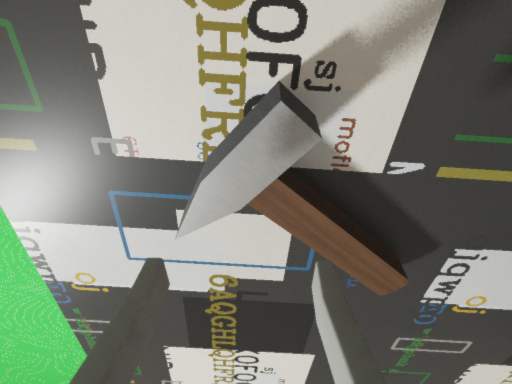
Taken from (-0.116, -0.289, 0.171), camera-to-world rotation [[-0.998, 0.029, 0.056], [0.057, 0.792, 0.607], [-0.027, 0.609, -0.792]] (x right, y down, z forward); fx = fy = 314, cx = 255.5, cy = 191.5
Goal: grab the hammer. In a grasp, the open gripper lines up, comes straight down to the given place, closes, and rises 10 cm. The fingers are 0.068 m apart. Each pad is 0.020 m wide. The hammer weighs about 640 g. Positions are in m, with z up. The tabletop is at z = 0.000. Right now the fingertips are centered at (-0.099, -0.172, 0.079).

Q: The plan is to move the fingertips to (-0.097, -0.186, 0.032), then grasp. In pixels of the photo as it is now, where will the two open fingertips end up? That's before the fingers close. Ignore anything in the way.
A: (179, 186) and (301, 188)

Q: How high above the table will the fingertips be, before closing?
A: 0.032 m

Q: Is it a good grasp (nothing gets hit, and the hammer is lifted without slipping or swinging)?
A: No
